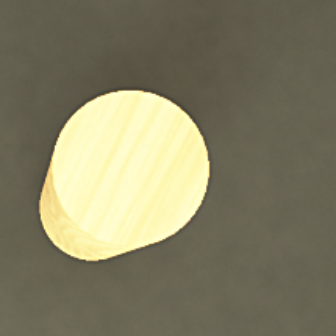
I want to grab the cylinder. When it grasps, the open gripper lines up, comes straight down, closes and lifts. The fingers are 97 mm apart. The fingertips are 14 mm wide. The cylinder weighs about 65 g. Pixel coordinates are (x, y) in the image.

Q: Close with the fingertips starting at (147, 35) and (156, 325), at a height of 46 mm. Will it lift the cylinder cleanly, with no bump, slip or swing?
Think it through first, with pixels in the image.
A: Way in: clear.
The fingers overlap it by 24 mm from their tips.
Width at the pads: 42 mm
Once gripped, the pads press on it about 15° from head-on.
Weight: about 65 g
Center of mass: (108, 191), 13 mm horizontally from the middle of where it's gripped
The pads can hold that.
Answer: Yes.
